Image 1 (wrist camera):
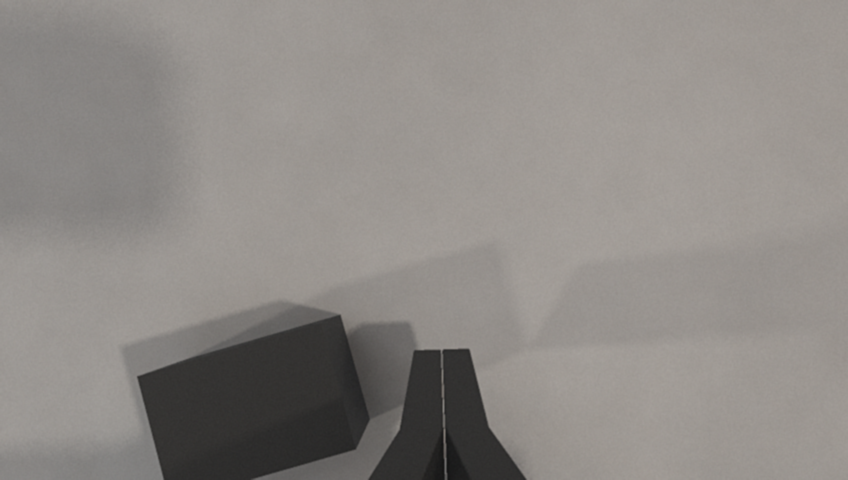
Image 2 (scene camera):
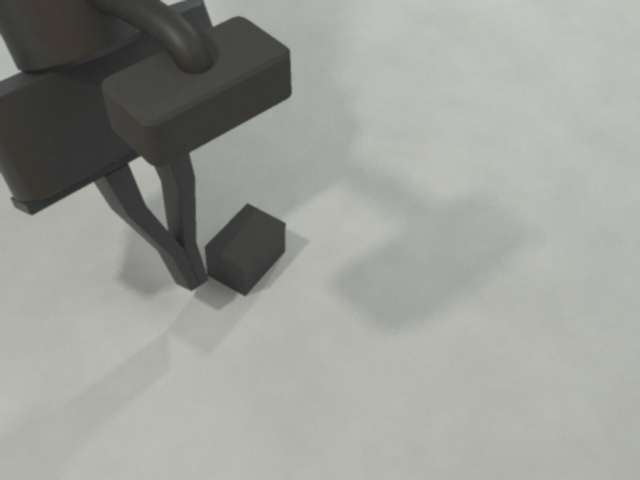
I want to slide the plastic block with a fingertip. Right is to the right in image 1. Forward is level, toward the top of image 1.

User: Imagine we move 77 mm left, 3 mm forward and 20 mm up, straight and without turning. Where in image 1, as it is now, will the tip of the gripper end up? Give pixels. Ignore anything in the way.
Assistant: (19, 381)

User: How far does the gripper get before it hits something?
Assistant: About 13 mm

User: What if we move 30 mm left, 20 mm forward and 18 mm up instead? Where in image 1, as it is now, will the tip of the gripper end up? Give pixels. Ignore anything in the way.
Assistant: (280, 289)

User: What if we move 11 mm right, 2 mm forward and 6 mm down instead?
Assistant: (493, 370)
